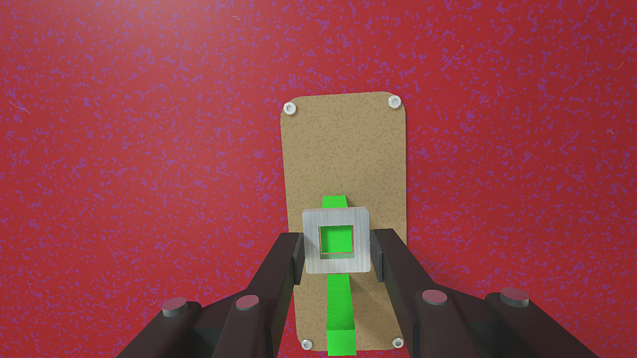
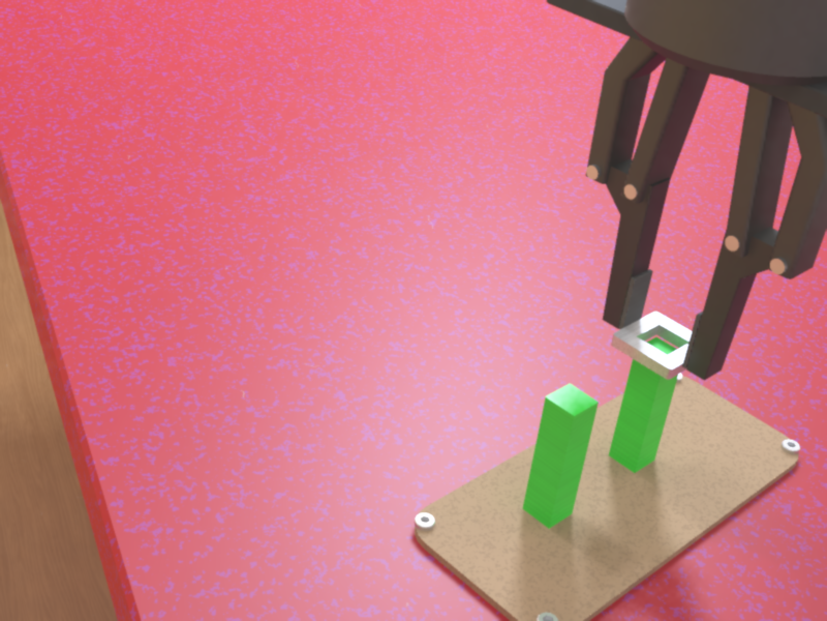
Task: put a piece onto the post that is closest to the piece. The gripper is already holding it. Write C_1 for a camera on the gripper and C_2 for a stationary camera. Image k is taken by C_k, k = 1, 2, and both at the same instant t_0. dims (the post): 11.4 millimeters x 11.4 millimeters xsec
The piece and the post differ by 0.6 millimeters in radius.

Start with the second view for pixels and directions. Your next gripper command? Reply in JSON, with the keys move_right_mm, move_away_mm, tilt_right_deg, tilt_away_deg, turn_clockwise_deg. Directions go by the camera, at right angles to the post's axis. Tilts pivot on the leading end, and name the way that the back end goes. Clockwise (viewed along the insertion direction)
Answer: {"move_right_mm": -0.1, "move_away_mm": 0.1, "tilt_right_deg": 0, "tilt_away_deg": 0, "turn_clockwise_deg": 0}

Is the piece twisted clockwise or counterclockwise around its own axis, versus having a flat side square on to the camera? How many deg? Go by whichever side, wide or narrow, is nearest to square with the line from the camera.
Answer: clockwise, 29°
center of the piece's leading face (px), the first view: (336, 238)
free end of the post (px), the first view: (336, 237)
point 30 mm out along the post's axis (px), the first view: (338, 278)
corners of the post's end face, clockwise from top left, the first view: (320, 223), (350, 222), (352, 251), (321, 252)
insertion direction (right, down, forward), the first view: [0.04, -0.17, 0.98]
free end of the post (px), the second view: (659, 350)
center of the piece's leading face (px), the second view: (660, 350)
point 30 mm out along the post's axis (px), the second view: (680, 271)
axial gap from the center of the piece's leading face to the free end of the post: 0.1 mm
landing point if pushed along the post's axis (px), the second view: (660, 350)
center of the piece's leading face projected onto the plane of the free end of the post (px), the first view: (336, 237)

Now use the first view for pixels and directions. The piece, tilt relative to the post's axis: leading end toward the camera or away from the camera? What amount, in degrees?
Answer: 0°
